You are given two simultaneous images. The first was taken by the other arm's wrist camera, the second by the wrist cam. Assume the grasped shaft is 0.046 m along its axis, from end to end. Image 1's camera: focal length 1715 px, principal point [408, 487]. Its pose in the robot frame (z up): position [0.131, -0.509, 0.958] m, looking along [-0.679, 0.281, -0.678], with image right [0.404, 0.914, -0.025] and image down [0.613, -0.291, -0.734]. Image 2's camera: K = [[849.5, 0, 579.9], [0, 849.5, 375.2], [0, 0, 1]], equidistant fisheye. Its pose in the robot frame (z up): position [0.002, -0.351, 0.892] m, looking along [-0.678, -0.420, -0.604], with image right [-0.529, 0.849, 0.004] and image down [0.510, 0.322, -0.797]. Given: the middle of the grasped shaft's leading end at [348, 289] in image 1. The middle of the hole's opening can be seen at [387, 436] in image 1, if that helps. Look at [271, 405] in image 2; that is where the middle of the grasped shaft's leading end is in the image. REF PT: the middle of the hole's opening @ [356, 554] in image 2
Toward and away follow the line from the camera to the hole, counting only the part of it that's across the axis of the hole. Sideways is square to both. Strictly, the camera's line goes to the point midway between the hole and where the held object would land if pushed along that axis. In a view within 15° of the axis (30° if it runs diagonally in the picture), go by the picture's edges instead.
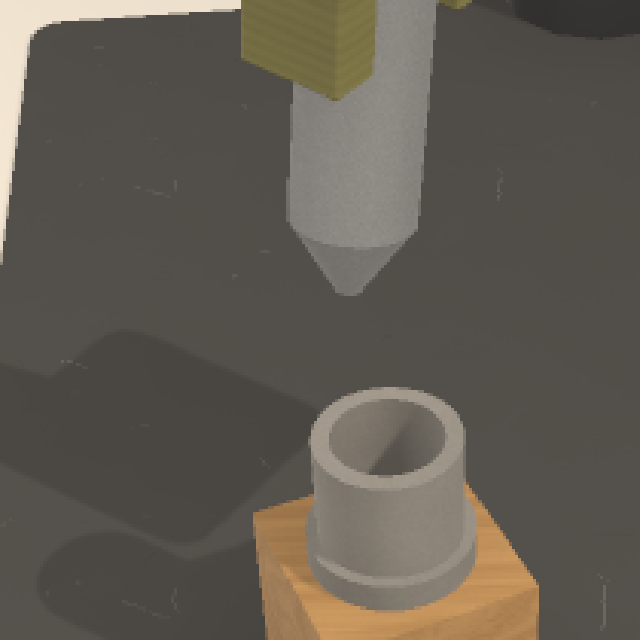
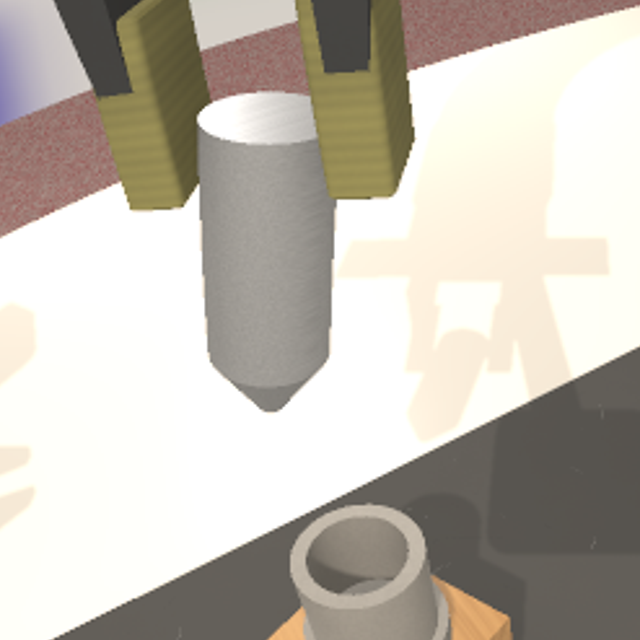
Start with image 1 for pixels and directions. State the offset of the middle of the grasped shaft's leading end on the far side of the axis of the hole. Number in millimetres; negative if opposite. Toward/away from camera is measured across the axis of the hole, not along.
-6
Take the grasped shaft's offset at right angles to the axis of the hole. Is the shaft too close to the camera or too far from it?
Too close
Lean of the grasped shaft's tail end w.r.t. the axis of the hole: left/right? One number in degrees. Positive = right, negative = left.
6
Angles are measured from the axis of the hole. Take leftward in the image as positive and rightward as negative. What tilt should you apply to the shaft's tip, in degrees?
-6°
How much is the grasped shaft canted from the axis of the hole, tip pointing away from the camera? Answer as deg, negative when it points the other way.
-9
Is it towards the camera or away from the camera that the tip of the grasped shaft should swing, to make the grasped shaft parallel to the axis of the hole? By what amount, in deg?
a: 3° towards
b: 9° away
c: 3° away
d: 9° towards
b
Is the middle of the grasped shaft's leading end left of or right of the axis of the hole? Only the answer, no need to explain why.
Left
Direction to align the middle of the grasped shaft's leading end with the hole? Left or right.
Right
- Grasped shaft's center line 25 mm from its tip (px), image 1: [358, 121]
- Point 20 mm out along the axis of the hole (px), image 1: [382, 335]
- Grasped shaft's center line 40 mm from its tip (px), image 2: [268, 159]
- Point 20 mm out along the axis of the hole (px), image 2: [335, 471]
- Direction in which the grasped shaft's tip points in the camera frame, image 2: [-0.19, 0.79, 0.59]
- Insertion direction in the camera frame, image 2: [0.00, 0.80, 0.60]
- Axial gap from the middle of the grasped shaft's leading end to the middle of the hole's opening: 33 mm
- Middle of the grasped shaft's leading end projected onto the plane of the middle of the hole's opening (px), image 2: [314, 552]
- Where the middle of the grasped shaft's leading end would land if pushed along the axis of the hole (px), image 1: [358, 464]
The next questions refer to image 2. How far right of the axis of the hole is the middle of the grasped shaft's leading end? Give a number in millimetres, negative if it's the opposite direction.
-7
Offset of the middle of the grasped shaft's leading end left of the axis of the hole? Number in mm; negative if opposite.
7
